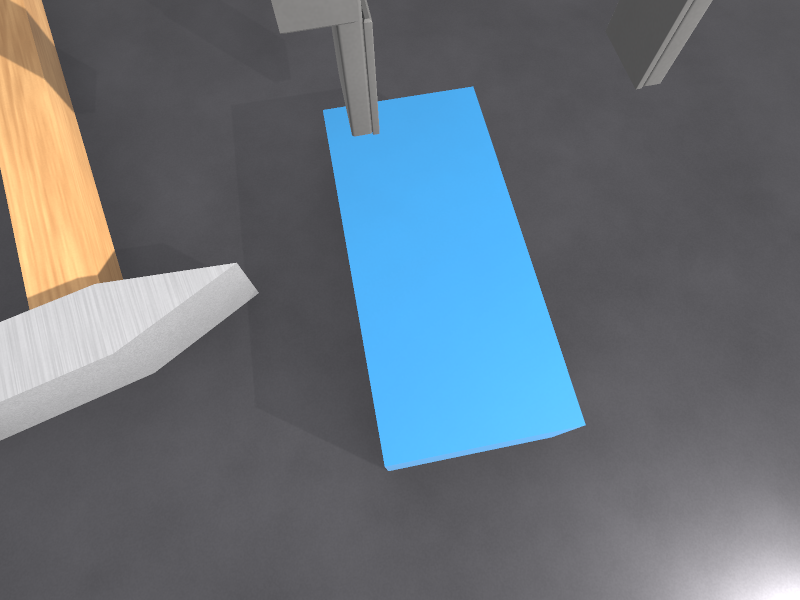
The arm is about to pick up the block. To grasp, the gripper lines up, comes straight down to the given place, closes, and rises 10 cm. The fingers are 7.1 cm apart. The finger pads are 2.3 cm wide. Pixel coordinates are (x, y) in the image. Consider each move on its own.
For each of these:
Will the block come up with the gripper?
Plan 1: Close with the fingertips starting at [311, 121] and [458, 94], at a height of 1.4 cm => No
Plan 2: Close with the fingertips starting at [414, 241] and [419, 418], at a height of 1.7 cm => No
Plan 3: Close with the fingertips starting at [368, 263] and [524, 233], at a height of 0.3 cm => No
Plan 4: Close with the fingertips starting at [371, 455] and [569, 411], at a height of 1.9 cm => Yes
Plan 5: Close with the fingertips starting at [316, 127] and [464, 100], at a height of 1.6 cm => No
